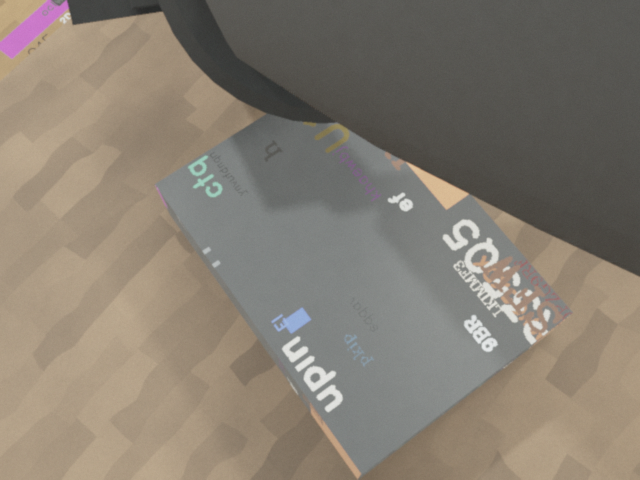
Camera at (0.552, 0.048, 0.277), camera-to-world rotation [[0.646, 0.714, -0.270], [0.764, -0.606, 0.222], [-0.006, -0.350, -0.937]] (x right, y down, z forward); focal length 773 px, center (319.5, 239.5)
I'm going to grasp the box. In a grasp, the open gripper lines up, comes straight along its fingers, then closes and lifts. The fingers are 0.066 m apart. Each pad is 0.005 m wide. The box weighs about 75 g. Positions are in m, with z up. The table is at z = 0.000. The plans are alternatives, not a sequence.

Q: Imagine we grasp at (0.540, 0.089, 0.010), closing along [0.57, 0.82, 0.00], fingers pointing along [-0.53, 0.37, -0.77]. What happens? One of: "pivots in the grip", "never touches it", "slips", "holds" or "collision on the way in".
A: slips

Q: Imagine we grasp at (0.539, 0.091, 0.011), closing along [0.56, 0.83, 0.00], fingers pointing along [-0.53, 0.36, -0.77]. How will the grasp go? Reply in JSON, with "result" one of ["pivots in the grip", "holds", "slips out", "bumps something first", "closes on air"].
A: {"result": "slips out"}
